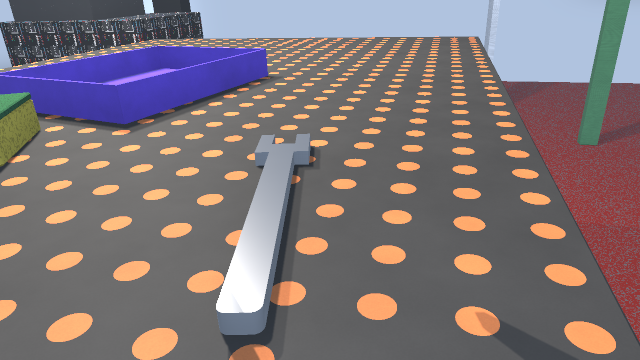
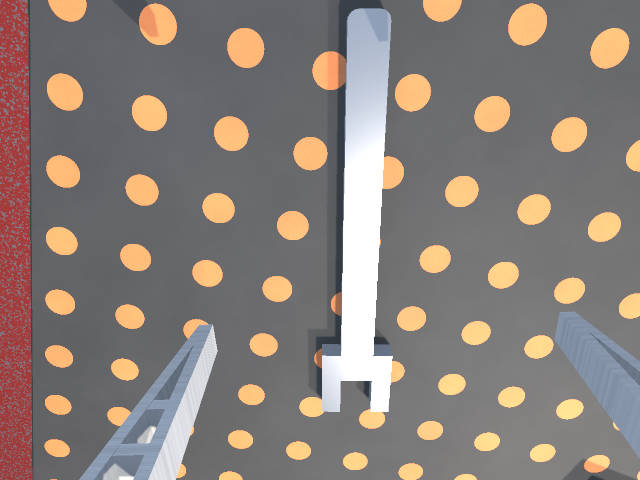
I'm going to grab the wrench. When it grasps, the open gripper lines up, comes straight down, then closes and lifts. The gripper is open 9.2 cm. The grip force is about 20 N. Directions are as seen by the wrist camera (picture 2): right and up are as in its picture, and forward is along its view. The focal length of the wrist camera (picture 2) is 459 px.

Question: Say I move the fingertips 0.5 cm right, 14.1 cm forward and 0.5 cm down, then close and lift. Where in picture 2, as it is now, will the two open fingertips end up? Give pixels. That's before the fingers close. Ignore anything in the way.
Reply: [278, 294] and [438, 288]

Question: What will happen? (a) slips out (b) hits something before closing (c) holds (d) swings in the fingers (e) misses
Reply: c

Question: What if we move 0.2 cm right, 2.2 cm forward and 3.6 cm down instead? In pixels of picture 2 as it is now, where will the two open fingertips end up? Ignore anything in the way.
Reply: [238, 434] and [527, 426]

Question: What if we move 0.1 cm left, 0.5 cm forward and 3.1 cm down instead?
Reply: [215, 442] and [545, 433]

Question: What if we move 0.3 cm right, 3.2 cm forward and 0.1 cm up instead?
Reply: [245, 313] and [516, 304]
